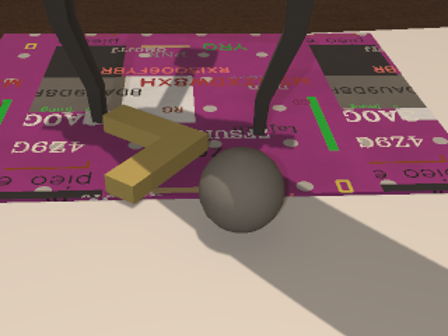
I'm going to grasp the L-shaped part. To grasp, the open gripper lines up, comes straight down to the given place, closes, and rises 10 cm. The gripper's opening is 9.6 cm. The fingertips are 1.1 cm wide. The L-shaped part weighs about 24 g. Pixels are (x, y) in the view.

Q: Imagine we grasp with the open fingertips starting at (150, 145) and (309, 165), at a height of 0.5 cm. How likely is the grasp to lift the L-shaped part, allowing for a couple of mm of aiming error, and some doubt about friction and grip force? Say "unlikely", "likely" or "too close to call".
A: unlikely
